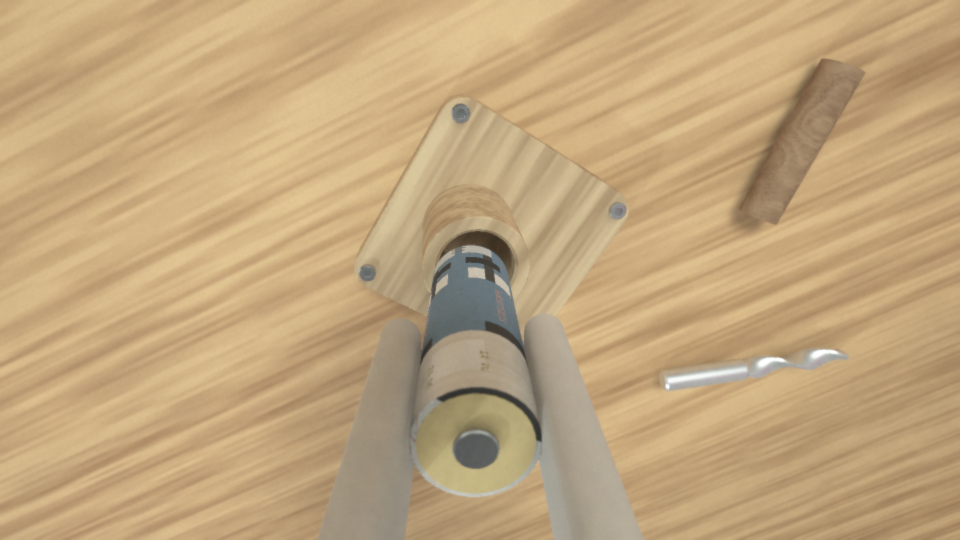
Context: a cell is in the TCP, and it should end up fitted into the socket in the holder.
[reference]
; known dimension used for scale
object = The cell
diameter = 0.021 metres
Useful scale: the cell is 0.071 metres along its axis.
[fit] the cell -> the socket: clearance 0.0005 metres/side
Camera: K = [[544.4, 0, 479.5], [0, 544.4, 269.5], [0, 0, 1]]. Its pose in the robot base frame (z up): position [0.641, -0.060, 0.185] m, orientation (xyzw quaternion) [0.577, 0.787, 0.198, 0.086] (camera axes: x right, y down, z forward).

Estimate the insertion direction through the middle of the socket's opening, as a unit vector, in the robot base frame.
[0.00, 0.00, -1.00]
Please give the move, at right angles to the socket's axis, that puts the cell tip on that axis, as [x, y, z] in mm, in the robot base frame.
[-2.1, 1.6, 0.0]
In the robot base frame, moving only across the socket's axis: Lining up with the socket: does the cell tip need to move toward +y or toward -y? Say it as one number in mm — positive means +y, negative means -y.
+1.6
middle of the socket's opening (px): (476,268)
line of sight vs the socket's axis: 25 deg
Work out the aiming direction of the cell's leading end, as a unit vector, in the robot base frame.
[0.04, 0.08, -1.00]
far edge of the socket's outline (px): (483,301)
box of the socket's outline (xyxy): [438, 232, 515, 302]
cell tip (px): (470,281)
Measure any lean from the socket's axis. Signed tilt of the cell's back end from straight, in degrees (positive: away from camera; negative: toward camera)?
-4°
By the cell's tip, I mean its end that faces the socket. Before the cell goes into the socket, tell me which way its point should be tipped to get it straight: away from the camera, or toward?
Toward
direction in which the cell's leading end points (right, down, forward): [-0.03, -0.35, 0.94]
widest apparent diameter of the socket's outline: 77 px
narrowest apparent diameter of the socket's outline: 70 px
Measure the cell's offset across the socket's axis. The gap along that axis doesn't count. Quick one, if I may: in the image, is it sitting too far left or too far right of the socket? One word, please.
left
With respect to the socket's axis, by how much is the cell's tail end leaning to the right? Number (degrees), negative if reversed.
-3
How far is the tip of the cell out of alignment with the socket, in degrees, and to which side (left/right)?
3 degrees, right
